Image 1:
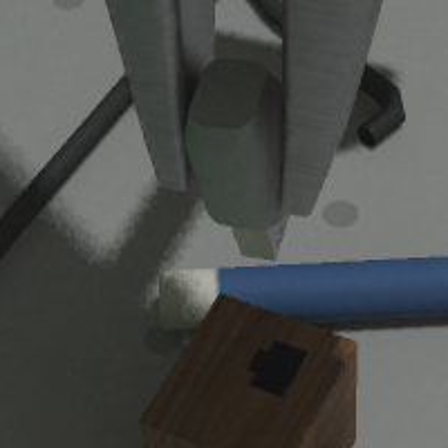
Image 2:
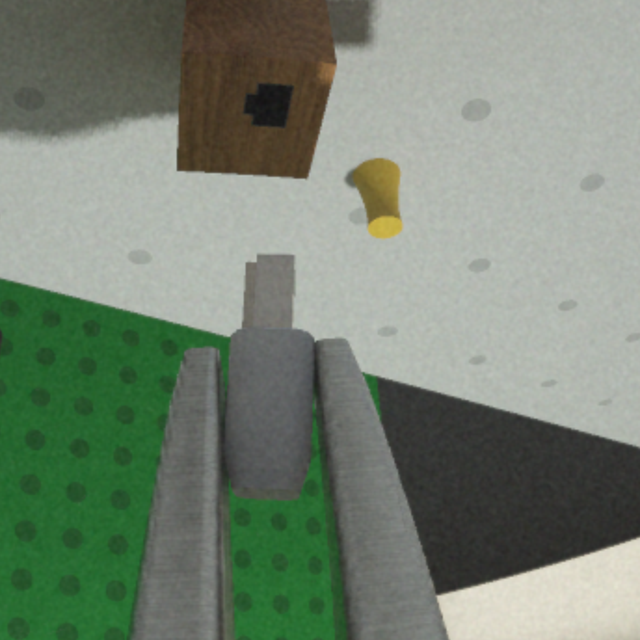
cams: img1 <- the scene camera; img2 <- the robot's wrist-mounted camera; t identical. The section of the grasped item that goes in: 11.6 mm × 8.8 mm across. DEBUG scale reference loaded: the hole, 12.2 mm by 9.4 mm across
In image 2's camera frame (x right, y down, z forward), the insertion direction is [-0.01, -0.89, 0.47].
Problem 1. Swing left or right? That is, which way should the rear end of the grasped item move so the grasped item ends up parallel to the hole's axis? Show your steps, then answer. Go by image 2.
Tip at [276, 267]
30 mm back along its center line: [269, 428]
If it were straight, that would be at [282, 419]
The difference has a component of 13.8 px left
At about 6.03 px/mm, that's 13.8 / 6.03 = 2.3 mm
Its rear end leans asin(2.3 / 30) = 4° that way, so its tip points right
Answer: Right
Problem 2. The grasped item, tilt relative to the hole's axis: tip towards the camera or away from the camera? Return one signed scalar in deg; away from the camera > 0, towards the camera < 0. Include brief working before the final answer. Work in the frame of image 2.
If it were straight, the grasped item would be seen about 55° from end-on
It's seen about 64° from end-on
Its rear end leans 64 - 55 = 9° away from the camera, so its tip points towards the camera
Answer: -9
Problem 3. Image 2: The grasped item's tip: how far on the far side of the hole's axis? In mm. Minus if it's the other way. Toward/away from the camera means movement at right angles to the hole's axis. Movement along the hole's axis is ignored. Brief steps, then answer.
Image 2: tip at [276, 267], hole at [272, 105]
Image 1: tip at [267, 232], hole at [278, 368]
Let g be the gap along the axis, d the offset away from image 2's camera, and s the offset to the right in image 2
s ≈ -0.7 mm
In image 2 it looks 29.5 mm out along the axis: 0.66 g + 0.75 d = 29.5
In image 1 it looks 25.0 mm out along the axis: 0.58 g - 0.77 d - 0.25 s = 25.0
Solving: g = 43.8 mm, d = 0.8 mm
Answer: 0.8
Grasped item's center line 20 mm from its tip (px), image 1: [249, 170]
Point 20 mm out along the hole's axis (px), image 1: [275, 309]
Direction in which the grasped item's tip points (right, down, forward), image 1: [0.16, 0.52, 0.84]
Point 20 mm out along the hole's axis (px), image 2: [275, 170]
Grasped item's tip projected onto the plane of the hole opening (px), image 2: [269, 109]
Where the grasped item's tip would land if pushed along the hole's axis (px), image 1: [274, 371]
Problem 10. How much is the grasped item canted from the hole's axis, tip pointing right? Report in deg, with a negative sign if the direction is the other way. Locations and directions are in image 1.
7
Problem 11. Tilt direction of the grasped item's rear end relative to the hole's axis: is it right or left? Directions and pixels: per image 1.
Left
